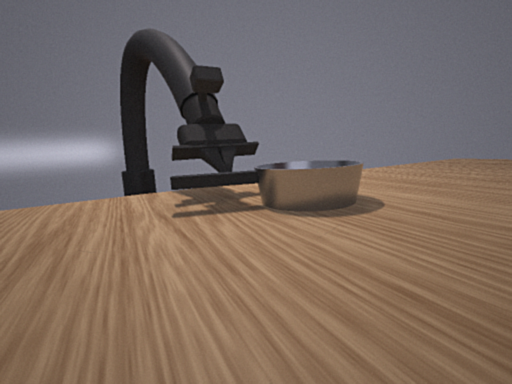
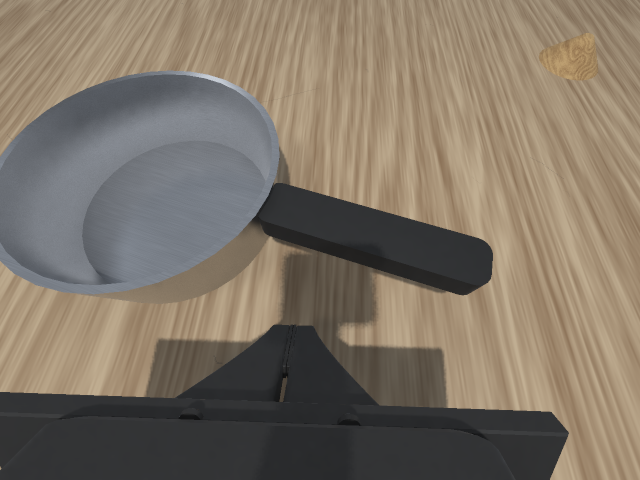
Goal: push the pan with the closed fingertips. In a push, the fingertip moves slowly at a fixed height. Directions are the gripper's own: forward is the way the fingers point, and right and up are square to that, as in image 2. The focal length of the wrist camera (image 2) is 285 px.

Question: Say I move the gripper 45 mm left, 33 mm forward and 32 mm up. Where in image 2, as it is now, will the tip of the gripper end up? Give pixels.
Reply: [204, 223]

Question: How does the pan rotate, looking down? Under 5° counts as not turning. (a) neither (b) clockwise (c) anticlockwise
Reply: a

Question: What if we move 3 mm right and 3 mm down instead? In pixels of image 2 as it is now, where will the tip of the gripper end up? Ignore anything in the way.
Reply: [301, 336]

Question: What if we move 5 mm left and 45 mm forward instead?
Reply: [293, 277]
